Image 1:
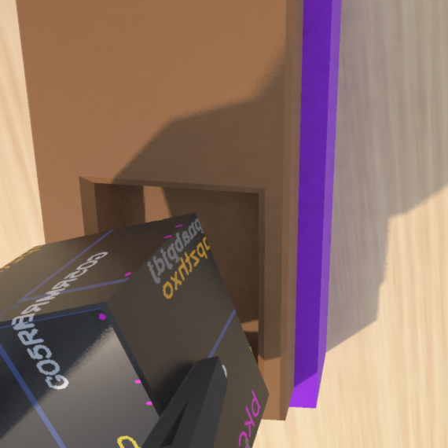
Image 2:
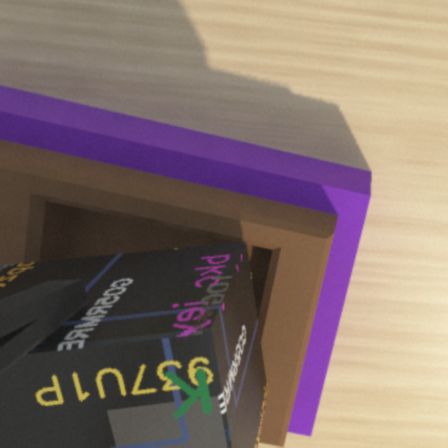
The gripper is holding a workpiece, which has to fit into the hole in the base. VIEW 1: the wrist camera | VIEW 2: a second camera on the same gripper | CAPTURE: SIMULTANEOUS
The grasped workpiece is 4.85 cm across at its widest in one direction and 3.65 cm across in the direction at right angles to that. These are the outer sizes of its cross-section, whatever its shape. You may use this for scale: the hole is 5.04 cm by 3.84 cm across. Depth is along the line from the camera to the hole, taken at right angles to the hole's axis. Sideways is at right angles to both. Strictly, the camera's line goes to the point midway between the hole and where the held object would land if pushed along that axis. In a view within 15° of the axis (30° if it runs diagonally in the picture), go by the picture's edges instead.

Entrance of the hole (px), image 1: (177, 289)
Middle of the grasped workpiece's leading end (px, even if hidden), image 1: (159, 323)
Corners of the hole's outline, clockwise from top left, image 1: (88, 185), (256, 195), (256, 382), (106, 373)
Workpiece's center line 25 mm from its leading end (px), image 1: (85, 421)
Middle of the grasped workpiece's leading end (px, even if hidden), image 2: (139, 332)
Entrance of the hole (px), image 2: (145, 306)
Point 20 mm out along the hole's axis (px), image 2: (93, 362)
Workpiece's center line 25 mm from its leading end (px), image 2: (77, 429)
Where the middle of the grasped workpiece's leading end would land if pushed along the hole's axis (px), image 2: (159, 309)
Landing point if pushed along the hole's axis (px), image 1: (177, 301)

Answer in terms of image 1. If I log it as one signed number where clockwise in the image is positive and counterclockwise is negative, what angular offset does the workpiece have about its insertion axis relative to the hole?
-17°

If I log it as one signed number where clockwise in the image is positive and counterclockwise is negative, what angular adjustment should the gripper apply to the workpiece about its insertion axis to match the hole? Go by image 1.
17°

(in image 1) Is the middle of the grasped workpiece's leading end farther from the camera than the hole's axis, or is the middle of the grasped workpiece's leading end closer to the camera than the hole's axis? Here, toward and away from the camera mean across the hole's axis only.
Farther

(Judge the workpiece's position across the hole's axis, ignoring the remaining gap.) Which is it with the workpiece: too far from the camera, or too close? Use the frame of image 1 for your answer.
Too far from the camera, 2.5 mm.

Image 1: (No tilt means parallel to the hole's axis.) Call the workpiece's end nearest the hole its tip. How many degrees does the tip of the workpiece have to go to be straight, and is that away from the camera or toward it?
5°, away from the camera

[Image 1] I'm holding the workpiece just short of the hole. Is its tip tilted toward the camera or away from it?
Toward the camera.
